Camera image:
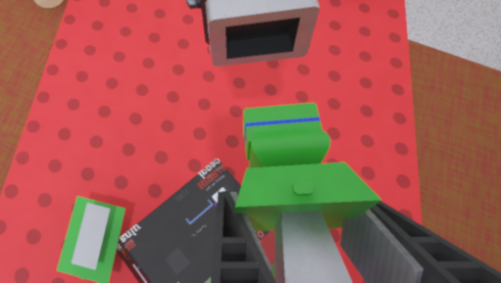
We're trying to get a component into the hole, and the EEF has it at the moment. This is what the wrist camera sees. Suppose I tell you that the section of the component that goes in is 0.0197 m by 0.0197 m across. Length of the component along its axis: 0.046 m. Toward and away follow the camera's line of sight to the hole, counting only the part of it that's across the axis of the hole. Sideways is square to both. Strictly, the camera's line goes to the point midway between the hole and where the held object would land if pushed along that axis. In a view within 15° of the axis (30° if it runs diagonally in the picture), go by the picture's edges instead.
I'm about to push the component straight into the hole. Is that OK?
Yes. It's lined up and straight, so guide it straight in.
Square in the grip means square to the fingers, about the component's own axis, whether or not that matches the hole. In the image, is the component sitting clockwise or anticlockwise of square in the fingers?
anticlockwise
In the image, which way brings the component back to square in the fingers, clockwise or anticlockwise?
clockwise
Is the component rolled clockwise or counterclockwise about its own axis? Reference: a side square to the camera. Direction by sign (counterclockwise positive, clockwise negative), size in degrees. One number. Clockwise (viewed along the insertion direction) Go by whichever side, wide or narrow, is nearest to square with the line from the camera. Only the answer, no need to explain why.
-7
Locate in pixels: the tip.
(276, 116)
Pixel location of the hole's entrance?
(260, 39)
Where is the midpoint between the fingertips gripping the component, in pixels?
(288, 218)
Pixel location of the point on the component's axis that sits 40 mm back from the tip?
(303, 262)
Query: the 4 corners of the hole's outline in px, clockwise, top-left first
(225, 26), (300, 17), (293, 51), (226, 59)
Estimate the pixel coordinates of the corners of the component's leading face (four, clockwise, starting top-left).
(244, 108), (313, 102), (305, 124), (244, 129)
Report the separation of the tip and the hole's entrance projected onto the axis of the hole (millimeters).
27 mm
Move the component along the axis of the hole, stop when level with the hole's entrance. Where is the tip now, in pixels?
(261, 40)
